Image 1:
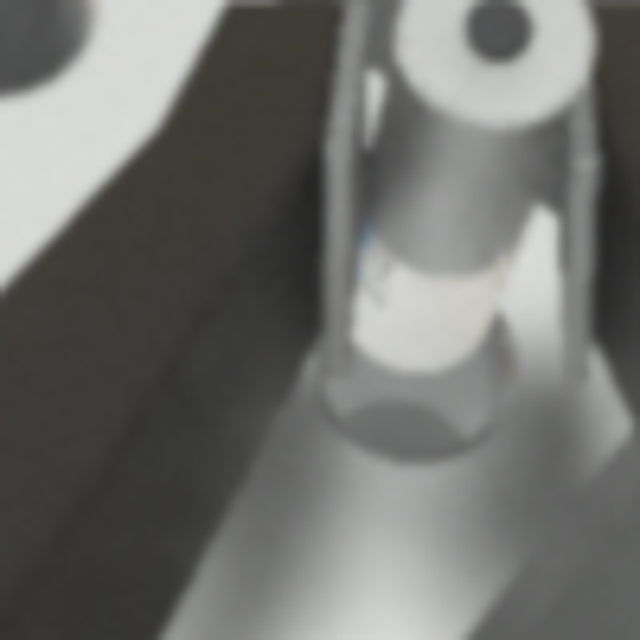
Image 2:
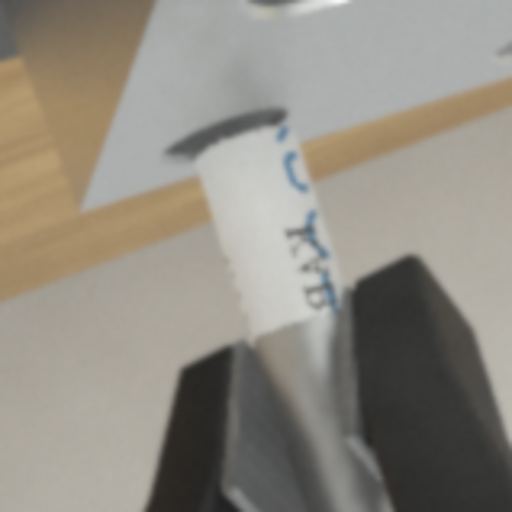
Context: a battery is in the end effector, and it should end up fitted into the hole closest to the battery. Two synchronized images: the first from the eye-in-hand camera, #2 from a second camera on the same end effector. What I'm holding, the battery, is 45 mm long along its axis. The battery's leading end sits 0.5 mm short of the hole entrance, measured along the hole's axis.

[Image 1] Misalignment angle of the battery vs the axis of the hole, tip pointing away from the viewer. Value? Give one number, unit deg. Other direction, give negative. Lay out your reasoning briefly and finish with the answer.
If it were straight, the battery would be seen about 21° from end-on
It's seen about 18° from end-on
Its tail end leans 21 - 18 = 3° toward the viewer, so its tip points away from the viewer
Answer: 3
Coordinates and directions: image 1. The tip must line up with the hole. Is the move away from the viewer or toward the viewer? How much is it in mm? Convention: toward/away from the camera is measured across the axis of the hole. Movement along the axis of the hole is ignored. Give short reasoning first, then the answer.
Image 1: tip at [416, 295], hole at [414, 361]
Image 2: tip at [243, 143], hole at [224, 136]
Let g be the gap along the axis, d the offset away from image 1's camera, and s the offset to the right in image 1
s ≈ -0.6 mm
In image 1 it looks 4.2 mm out along the axis: 0.34 g + 0.94 d = 4.2
In image 2 it looks 1.3 mm out along the axis: 0.98 g + 0.21 d + 0.05 s = 1.3
Solving: g = 0.4 mm, d = 4.3 mm
Answer: 4.3 mm toward
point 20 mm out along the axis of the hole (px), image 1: [434, 244]
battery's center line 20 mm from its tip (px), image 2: [303, 329]
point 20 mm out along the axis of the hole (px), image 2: [296, 325]
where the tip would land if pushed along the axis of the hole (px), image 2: [242, 139]
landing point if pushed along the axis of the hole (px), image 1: [416, 297]
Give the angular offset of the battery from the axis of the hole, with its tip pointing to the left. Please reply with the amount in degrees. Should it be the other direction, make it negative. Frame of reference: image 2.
-3
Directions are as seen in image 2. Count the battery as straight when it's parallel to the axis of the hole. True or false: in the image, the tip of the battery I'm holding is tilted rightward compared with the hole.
True
